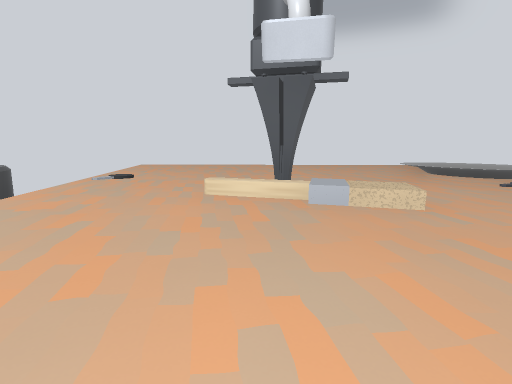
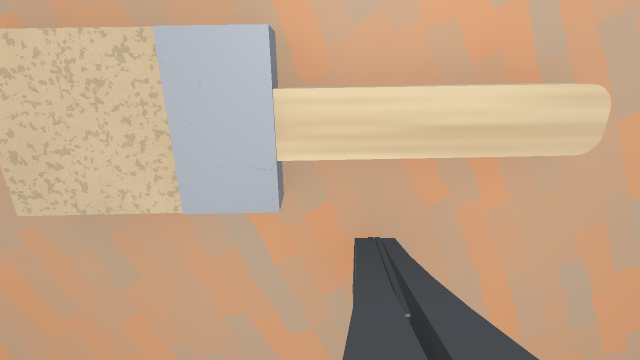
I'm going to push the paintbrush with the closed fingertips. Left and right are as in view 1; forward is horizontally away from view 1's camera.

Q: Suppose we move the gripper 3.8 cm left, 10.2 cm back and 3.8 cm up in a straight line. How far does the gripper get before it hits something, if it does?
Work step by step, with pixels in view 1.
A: Path of the gripper's tip: (282, 182) to (232, 133)
Height above the table: 0.6 cm to 4.5 cm
Nothing is in the way.
Answer: All the way
